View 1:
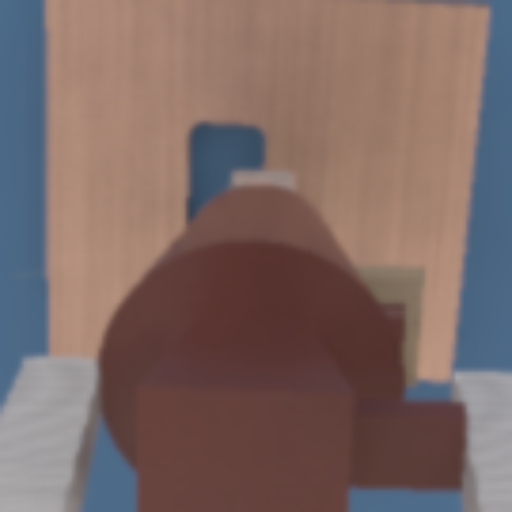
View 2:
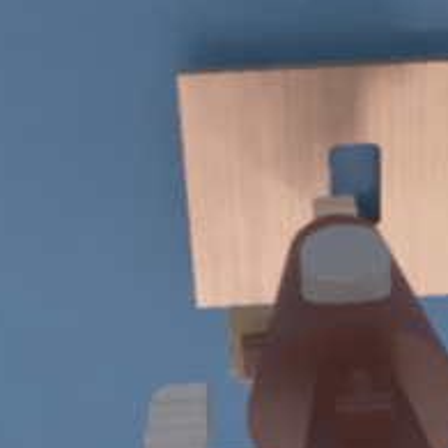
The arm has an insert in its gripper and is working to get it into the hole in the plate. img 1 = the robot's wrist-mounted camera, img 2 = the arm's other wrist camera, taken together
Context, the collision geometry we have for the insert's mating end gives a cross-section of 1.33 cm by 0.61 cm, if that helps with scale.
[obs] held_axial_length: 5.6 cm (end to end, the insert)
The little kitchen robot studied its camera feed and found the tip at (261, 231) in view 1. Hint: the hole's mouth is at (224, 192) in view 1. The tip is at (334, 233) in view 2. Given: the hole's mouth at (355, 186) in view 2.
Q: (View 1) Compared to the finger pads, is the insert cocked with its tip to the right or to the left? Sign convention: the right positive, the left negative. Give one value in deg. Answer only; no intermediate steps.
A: 0

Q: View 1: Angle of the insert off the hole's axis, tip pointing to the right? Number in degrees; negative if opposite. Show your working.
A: Tip at (261, 231)
50 mm back along its center line: (245, 475)
If it were straight, that would be at (245, 475)
The difference has a component of 0.0 px to the left
At about 13.27 px/mm, that's 0.0 / 13.27 = 0.0 mm
Its back end leans asin(0.0 / 50) = 0° that way
Final answer: 0
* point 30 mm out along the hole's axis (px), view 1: (211, 307)
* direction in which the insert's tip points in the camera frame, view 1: [-0.01, -0.46, 0.89]
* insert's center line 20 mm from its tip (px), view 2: (346, 327)
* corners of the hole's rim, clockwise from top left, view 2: (328, 145), (381, 142), (381, 226), (330, 229)
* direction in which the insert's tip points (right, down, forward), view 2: [-0.03, -0.39, 0.92]
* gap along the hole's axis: 11.2 mm
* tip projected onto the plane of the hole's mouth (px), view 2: (329, 189)
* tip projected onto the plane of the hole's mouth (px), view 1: (263, 192)
